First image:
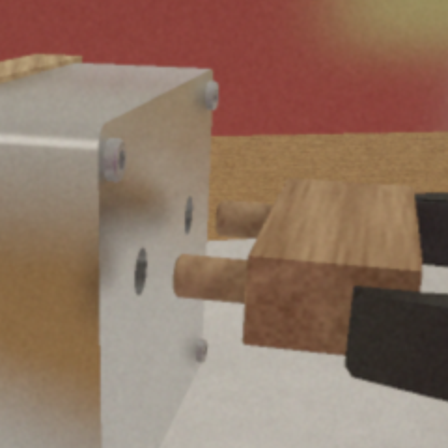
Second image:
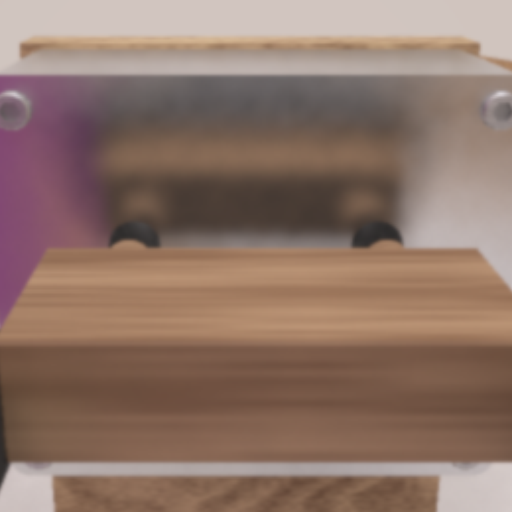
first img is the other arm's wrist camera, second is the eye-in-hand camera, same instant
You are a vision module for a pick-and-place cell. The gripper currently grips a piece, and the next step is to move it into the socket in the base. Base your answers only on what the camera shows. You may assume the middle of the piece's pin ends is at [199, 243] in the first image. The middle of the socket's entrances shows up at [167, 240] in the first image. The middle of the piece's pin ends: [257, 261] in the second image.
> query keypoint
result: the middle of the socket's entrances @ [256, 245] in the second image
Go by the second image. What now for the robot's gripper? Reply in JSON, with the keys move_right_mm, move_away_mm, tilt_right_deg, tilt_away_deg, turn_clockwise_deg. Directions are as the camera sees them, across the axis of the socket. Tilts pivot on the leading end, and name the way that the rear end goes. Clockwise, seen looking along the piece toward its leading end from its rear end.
{"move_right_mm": 0.0, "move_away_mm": 0.0, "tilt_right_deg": 0, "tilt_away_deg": 0, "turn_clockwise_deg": 0}
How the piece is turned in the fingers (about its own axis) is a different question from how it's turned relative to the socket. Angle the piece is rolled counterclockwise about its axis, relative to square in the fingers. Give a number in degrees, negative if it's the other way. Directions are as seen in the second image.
0
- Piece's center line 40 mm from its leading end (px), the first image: [410, 261]
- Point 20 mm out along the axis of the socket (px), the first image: [268, 249]
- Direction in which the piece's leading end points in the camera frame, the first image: [-0.97, -0.11, 0.20]
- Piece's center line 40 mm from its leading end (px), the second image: [272, 404]
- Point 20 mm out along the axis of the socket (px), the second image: [261, 298]
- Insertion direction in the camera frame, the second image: [0.00, -0.29, 0.96]
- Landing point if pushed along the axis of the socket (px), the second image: [256, 245]
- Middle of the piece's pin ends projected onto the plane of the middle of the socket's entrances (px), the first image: [167, 240]
